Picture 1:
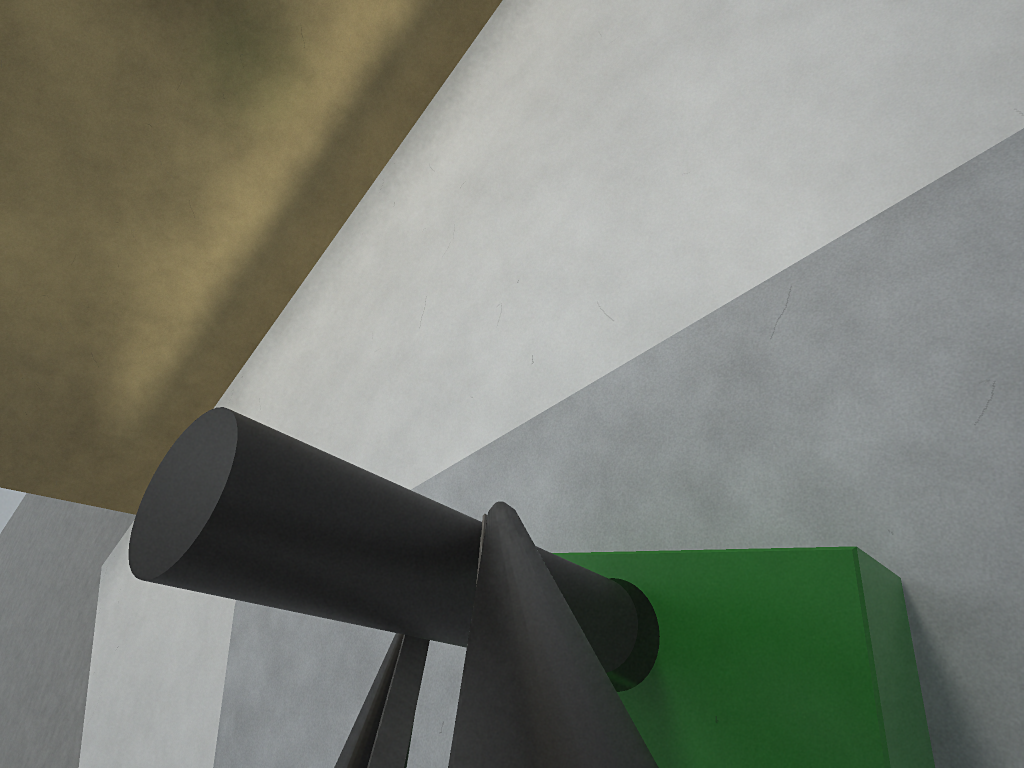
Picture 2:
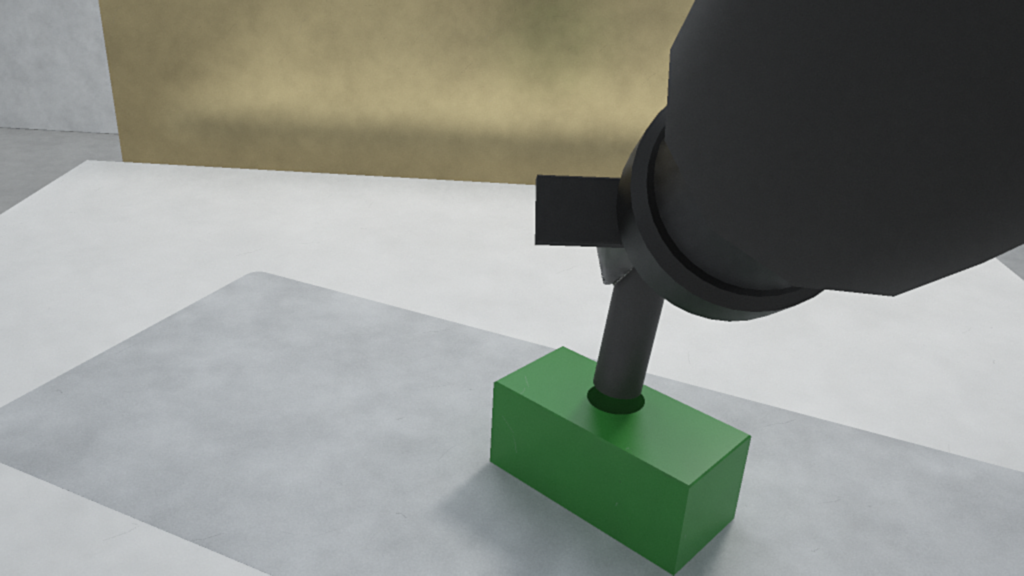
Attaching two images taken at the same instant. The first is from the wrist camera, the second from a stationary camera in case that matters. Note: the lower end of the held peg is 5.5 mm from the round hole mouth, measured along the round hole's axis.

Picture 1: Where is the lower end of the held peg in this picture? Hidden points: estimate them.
(596, 623)

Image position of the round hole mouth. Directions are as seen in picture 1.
(612, 632)

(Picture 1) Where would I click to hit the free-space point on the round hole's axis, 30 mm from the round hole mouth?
(536, 621)

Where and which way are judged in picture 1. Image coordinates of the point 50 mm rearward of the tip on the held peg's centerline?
(463, 580)

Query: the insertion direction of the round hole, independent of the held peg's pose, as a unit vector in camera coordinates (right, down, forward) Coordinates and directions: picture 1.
[0.65, 0.37, 0.66]

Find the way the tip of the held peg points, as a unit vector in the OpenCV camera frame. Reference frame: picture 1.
[0.60, 0.45, 0.67]

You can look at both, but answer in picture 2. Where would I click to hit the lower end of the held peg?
(617, 385)

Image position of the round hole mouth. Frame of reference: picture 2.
(615, 398)

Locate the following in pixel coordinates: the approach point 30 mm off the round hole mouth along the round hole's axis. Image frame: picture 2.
(623, 338)

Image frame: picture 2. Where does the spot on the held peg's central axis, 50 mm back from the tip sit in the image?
(641, 283)

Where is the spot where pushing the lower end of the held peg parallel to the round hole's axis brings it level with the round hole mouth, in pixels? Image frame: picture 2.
(616, 395)

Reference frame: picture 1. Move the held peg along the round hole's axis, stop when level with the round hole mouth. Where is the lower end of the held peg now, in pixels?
(608, 625)

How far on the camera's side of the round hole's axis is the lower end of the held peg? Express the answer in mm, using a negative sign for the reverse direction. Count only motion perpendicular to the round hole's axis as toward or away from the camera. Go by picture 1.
-1.1

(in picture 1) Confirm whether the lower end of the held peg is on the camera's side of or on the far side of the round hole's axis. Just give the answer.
Far side

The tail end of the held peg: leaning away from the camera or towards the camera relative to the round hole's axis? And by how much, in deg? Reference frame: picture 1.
Towards, 3 deg
